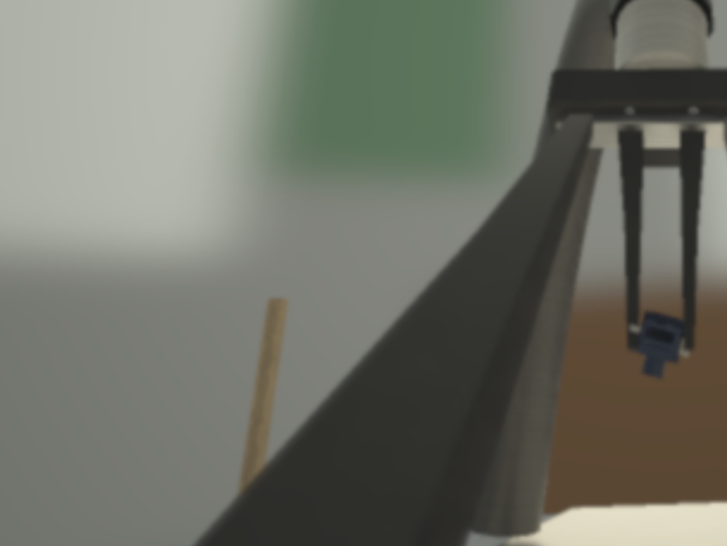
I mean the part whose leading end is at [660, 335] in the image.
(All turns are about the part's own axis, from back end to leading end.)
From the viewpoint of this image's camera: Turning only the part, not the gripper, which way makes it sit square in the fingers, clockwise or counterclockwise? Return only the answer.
Counterclockwise

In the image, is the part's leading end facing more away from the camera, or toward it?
Toward

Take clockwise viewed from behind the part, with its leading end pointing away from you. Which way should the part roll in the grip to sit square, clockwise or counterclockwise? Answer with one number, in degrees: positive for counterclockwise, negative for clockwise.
-14
